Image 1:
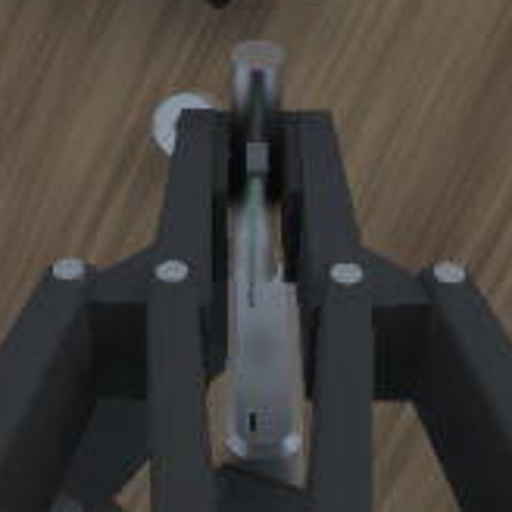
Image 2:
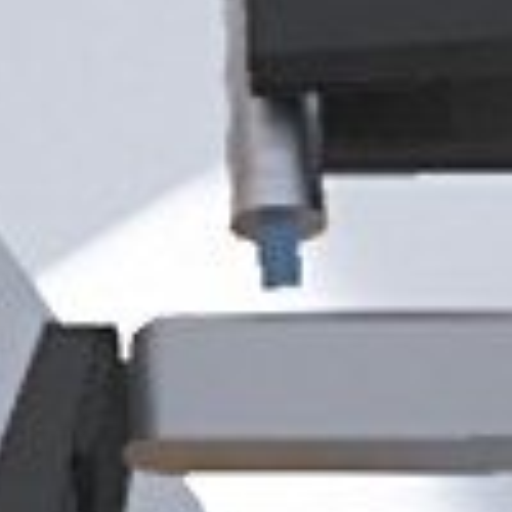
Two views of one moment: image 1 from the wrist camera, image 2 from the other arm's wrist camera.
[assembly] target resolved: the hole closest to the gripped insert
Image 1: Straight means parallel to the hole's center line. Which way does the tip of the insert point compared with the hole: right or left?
Left

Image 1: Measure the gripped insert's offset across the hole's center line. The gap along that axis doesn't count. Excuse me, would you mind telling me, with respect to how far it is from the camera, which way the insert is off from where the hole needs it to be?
Too near the camera

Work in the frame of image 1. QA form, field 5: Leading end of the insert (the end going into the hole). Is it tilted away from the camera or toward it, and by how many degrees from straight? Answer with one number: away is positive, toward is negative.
-2°

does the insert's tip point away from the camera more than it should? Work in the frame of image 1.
no
